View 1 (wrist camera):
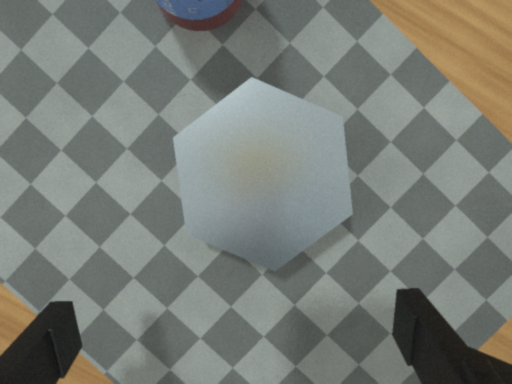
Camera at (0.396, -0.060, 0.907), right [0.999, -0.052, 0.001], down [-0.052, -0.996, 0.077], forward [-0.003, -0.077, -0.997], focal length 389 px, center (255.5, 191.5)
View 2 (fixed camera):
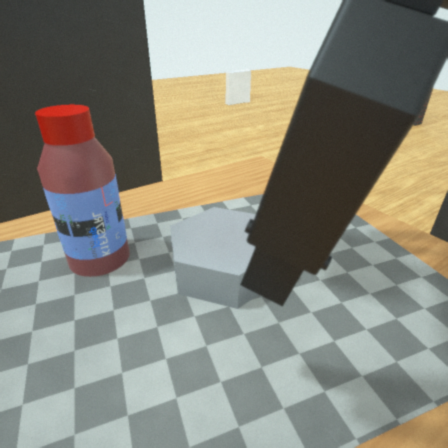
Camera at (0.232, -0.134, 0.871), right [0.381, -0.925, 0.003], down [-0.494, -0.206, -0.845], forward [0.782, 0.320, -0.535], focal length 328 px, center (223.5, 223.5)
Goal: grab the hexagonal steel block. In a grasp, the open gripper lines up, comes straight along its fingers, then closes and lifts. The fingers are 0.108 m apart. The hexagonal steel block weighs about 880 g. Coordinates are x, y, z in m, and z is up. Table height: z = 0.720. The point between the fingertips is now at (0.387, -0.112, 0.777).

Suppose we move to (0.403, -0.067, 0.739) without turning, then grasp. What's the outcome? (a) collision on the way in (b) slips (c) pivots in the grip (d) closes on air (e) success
e
